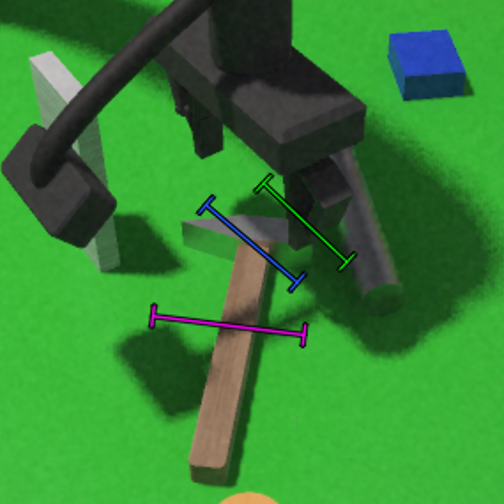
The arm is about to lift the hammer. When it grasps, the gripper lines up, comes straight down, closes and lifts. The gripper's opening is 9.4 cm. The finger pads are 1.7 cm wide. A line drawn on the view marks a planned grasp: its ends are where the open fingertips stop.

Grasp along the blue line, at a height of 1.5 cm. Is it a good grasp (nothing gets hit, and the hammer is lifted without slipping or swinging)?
Yes
